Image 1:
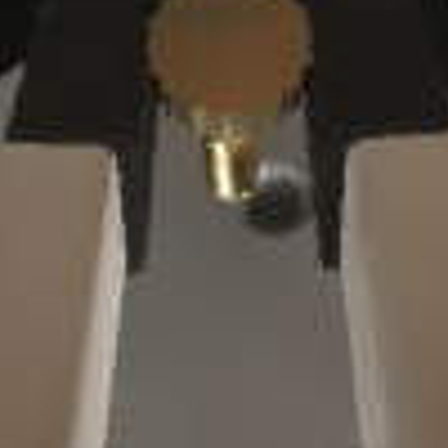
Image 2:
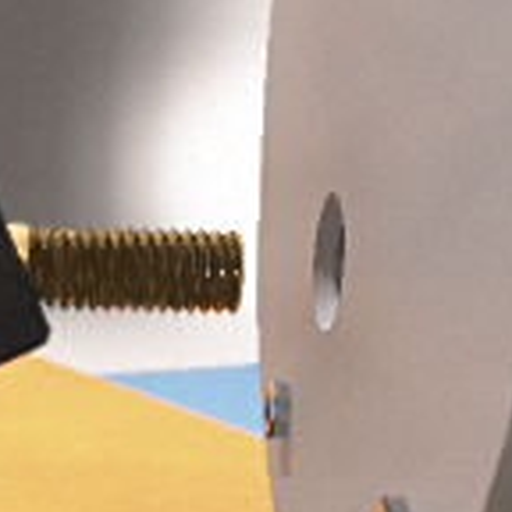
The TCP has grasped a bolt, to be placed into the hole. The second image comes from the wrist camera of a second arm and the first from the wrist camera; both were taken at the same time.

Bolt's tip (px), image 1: (231, 175)
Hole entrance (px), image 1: (275, 199)
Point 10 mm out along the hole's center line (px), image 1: (278, 166)
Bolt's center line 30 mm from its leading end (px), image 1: (229, 41)
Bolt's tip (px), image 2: (238, 272)
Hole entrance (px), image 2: (328, 261)
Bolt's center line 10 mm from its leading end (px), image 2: (91, 269)
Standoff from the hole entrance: 7 mm
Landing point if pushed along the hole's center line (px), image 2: (343, 273)
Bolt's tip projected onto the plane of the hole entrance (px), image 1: (231, 199)
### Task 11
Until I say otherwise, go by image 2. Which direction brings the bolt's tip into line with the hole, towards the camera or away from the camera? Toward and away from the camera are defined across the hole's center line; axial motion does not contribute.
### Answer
Away
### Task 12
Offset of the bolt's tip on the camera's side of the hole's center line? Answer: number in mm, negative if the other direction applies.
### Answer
5
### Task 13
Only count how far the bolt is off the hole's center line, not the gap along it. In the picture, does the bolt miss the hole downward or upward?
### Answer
It misses downward in the picture.
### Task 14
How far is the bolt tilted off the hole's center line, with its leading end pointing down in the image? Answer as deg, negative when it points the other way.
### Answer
0
